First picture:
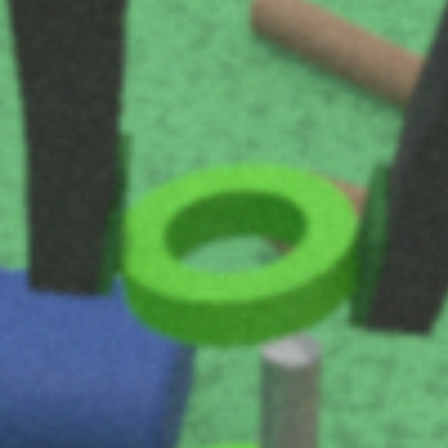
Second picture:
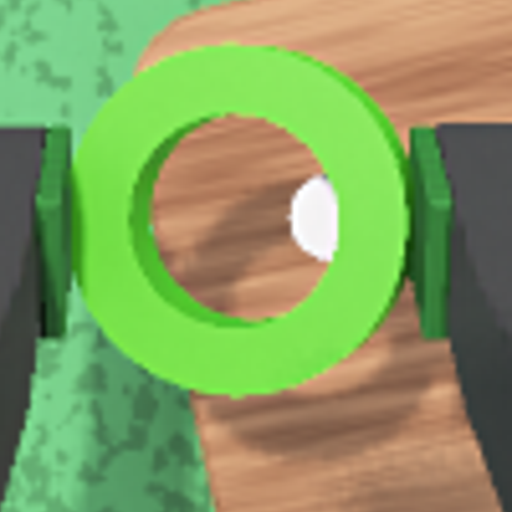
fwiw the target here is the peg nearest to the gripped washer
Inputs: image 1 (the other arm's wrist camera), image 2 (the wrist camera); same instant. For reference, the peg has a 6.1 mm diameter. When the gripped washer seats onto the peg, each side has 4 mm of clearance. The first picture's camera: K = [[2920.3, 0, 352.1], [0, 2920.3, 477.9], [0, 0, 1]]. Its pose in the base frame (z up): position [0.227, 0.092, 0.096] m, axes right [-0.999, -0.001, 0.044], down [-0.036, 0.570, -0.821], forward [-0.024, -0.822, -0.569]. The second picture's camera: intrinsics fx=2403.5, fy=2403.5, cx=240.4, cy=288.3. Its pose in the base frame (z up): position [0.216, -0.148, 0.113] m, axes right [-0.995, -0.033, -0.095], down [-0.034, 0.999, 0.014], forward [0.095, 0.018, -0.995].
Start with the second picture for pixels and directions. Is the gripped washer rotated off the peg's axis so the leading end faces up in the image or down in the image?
up
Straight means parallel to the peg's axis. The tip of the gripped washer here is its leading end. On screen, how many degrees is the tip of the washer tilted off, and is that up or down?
4°, up
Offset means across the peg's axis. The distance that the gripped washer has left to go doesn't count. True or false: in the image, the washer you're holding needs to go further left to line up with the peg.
False
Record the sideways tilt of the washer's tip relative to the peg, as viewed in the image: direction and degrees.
Right, 7°
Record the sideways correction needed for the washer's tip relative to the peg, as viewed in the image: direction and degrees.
Left, 7°
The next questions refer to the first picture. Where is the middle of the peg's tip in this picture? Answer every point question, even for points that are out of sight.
(291, 348)
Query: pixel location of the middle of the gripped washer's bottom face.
(241, 278)
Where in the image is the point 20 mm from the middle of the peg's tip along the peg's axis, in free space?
(298, 168)
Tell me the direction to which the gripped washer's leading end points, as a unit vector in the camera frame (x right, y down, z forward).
[0.08, 0.77, 0.63]
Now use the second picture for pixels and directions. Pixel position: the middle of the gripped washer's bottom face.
(251, 216)
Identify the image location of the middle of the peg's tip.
(333, 217)
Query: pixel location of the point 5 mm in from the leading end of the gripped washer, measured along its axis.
(234, 220)
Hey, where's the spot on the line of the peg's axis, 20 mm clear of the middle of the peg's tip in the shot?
(314, 212)
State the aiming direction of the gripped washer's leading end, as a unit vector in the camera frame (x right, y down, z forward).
[0.22, -0.09, 0.97]
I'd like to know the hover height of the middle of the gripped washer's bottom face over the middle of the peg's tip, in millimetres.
8
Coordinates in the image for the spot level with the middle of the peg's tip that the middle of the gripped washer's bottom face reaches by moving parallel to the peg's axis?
(261, 217)
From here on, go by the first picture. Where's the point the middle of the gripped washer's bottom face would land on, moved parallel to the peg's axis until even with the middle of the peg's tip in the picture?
(239, 347)
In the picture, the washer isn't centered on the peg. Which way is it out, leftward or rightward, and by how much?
Leftward, 5 mm
